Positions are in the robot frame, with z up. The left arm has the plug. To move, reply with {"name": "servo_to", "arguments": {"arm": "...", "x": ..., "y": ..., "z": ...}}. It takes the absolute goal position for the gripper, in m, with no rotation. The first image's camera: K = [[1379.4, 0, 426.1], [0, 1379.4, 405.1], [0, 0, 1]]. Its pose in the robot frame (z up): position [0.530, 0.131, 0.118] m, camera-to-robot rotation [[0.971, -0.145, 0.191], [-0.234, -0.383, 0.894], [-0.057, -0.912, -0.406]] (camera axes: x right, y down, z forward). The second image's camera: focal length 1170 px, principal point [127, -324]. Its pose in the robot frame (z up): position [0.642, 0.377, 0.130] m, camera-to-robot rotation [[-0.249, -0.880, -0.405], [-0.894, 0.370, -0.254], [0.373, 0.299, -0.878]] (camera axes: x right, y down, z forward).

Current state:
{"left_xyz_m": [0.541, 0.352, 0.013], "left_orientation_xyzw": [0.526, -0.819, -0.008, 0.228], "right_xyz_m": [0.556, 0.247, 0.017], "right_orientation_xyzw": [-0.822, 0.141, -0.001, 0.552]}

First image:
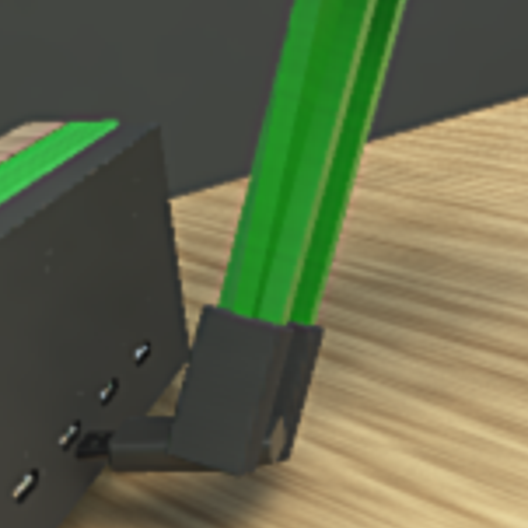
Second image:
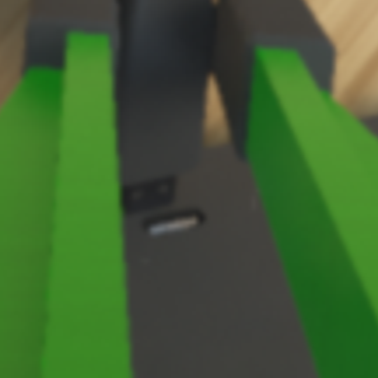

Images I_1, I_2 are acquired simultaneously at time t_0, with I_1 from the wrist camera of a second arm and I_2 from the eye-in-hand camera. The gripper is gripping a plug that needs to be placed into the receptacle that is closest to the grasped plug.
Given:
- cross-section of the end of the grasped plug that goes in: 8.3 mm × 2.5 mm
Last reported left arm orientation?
[0.526, -0.819, -0.008, 0.228]
